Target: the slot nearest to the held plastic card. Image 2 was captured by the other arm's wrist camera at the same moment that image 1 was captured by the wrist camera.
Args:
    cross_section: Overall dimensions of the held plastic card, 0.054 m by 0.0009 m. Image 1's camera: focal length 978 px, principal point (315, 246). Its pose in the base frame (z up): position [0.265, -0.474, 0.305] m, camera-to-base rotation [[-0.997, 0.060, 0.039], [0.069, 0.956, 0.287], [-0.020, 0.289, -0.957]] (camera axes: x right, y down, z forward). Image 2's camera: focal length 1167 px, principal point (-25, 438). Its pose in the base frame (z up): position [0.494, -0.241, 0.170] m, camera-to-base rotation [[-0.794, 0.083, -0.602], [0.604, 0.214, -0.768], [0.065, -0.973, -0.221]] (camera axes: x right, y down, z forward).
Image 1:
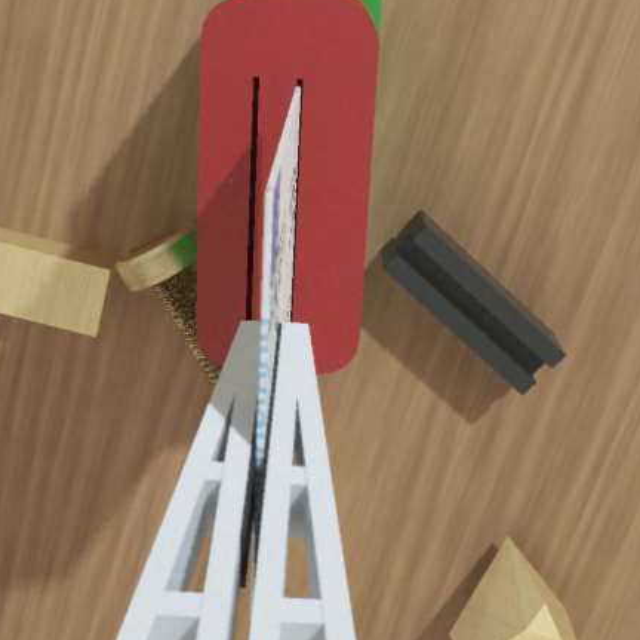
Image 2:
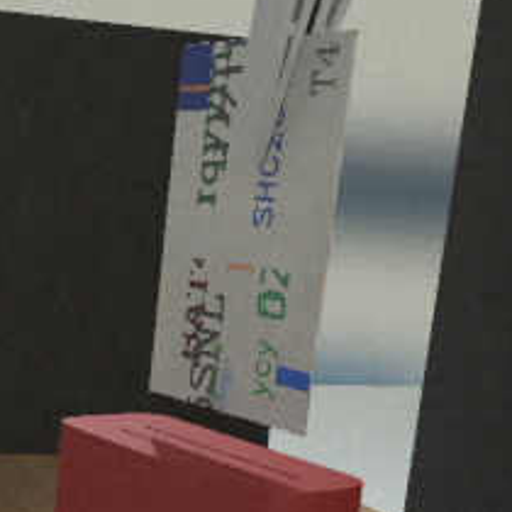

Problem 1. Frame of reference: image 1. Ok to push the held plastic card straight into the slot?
Yes. It's lined up and straight, so slide it straight in.
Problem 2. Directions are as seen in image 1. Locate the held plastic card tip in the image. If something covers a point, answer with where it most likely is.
(292, 223)
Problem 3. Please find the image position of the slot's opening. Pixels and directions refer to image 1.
(294, 210)
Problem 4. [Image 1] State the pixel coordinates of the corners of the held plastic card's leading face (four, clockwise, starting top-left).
(295, 93), (300, 94), (289, 342), (284, 342)
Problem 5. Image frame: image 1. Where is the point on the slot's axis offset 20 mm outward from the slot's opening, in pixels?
(289, 237)
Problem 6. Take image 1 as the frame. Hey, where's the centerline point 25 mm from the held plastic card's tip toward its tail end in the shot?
(286, 261)
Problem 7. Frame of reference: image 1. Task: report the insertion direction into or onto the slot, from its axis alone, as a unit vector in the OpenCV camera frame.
[0.02, -0.29, 0.96]
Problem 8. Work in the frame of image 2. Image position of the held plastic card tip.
(221, 411)
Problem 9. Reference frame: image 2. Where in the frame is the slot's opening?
(216, 450)
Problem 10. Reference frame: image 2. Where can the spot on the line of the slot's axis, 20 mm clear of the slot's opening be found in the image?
(225, 369)
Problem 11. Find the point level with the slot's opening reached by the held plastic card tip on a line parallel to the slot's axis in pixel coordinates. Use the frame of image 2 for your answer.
(216, 450)
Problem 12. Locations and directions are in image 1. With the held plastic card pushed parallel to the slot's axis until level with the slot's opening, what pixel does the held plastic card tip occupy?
(294, 210)
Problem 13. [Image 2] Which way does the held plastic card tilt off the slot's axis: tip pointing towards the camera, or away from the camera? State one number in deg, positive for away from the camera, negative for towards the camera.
0
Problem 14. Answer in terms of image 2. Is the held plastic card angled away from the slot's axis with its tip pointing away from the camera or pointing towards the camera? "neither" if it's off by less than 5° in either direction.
neither
